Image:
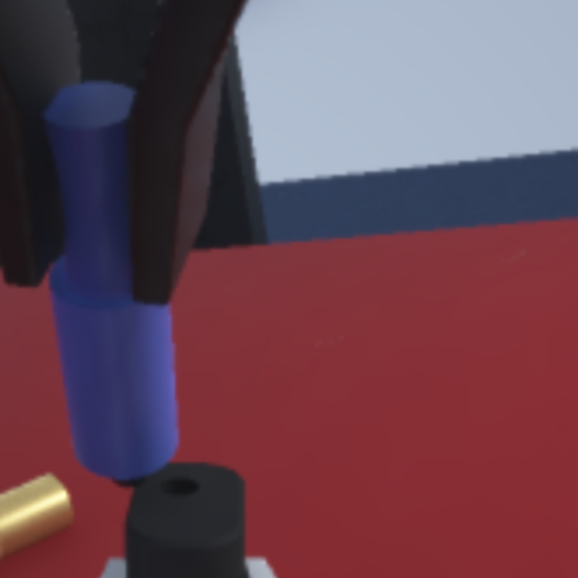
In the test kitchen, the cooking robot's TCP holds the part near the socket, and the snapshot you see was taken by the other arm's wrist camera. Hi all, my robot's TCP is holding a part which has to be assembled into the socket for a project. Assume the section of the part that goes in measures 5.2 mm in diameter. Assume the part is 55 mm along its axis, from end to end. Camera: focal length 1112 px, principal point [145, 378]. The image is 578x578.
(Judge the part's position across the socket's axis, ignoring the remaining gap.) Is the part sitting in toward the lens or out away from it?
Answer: out

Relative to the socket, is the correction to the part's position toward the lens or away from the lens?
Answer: Toward the lens

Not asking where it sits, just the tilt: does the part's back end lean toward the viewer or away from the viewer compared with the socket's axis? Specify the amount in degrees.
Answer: 20 degrees toward

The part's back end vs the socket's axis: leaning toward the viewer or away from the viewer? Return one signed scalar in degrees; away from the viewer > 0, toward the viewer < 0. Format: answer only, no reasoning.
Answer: -20

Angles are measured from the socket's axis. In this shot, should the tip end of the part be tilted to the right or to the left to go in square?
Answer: It should be tilted to the left.

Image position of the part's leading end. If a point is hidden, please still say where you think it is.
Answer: [129, 474]

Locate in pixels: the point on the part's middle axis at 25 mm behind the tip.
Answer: [114, 331]

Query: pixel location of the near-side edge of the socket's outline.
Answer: [179, 495]

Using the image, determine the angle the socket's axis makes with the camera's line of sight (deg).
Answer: 64

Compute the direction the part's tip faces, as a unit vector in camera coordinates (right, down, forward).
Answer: [0.06, 0.76, 0.64]

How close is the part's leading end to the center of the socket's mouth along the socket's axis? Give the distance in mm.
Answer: 1.0 mm
